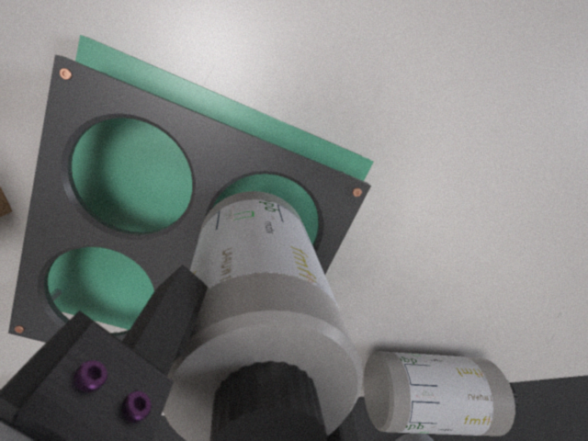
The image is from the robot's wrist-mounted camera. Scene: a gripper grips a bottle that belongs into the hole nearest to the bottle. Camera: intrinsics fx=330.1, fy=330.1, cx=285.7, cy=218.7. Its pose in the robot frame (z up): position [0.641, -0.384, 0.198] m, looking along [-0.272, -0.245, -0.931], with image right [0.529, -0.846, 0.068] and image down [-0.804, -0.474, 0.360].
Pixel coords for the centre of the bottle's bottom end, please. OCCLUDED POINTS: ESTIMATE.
[253, 239]

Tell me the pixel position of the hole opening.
[264, 229]

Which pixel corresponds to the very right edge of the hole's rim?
[319, 230]

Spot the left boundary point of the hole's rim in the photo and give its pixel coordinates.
[208, 228]

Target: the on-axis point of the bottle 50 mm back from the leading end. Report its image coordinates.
[258, 301]

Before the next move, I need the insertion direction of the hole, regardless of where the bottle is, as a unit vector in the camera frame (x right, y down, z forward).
[-0.07, -0.36, 0.93]

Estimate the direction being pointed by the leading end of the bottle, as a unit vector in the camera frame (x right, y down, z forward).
[-0.13, -0.39, 0.91]

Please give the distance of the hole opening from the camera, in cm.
16.7 cm

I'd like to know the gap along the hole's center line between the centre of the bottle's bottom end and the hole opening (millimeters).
4.1 mm

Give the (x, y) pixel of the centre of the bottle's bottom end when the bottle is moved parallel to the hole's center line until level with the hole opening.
[253, 235]

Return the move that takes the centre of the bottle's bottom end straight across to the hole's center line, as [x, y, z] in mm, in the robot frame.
[5.8, -3.2, 0.0]

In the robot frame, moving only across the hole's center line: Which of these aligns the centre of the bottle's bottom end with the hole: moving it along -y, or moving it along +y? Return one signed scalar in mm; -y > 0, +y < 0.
3.2

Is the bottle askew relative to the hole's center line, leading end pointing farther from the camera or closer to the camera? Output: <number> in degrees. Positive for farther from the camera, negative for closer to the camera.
-2

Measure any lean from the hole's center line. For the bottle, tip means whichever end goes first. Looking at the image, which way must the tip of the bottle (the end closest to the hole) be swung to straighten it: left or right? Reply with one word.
right

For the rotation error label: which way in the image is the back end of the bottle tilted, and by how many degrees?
Right, 3°

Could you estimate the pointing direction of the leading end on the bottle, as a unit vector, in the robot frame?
[0.00, 0.07, -1.00]

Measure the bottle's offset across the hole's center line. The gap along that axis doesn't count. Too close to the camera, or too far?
Too far.

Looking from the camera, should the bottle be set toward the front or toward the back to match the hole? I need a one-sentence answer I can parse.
It should be set toward the front.

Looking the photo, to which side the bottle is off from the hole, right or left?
Left

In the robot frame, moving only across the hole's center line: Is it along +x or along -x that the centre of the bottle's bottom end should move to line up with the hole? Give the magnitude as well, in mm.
+x, 5.8 mm
